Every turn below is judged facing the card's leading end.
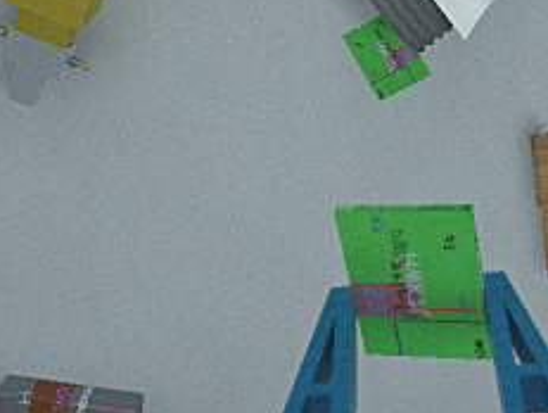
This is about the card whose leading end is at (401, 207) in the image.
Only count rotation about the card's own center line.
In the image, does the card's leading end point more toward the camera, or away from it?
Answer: Toward
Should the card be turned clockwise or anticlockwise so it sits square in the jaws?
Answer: Anticlockwise
